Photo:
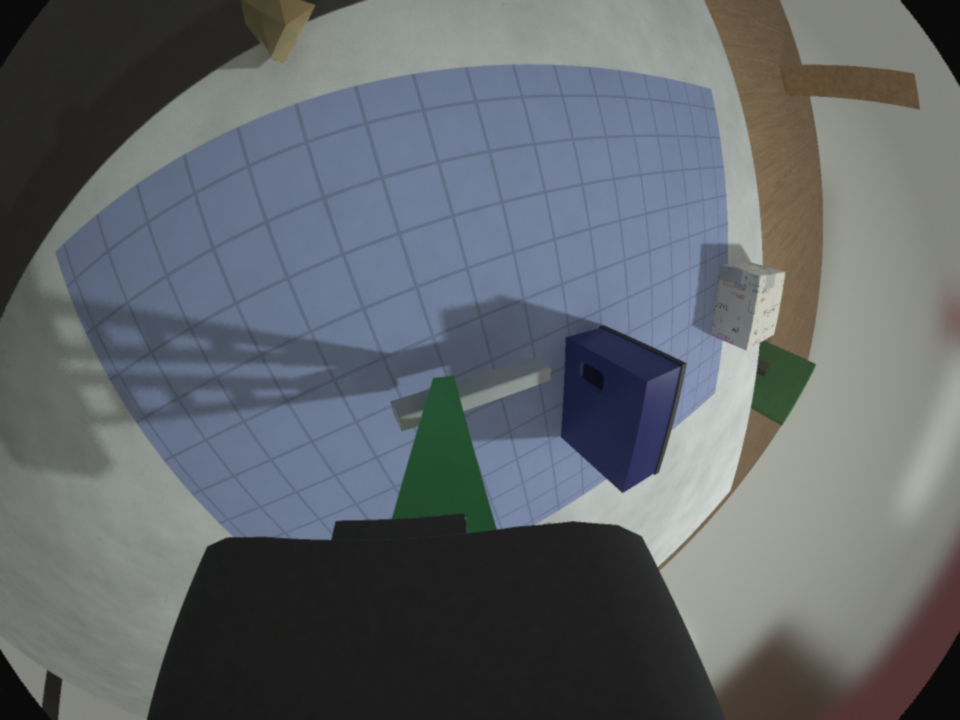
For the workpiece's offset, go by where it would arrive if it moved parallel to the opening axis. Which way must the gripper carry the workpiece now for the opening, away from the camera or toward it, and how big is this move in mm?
Away from the camera, 5 mm.

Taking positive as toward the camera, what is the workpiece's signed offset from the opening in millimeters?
+5 mm

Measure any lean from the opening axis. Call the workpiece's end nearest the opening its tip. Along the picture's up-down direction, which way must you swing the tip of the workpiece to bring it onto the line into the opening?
Downward

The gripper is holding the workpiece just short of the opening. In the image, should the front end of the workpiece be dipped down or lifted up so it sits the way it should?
down

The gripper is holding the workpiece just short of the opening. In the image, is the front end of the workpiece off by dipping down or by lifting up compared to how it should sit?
up

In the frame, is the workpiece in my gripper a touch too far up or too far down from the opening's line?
up

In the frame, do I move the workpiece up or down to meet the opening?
down
